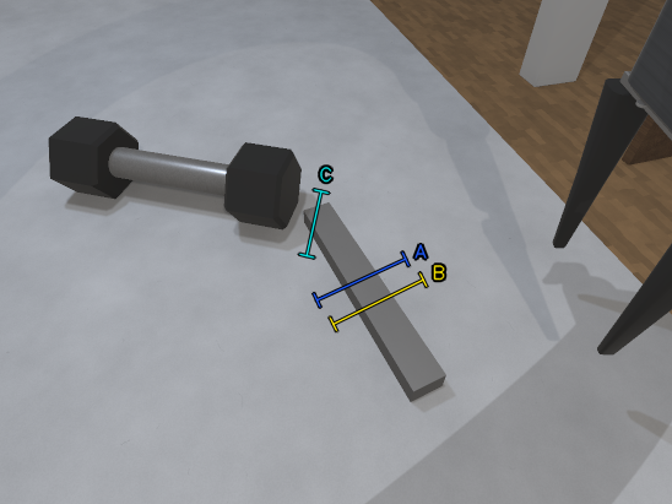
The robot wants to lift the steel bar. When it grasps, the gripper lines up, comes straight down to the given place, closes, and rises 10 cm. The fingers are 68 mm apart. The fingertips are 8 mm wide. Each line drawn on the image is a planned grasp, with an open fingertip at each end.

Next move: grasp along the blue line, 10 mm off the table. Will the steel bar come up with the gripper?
Yes.
